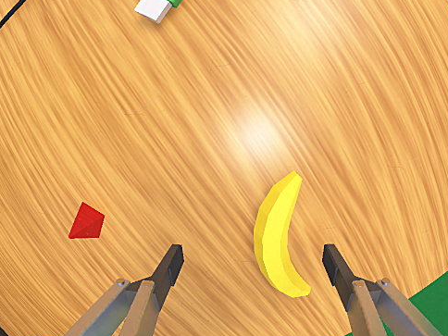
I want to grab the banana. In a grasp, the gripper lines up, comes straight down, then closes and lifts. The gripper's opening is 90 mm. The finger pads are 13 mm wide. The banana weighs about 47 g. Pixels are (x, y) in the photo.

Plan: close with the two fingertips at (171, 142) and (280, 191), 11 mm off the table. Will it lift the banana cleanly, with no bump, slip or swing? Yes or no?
No
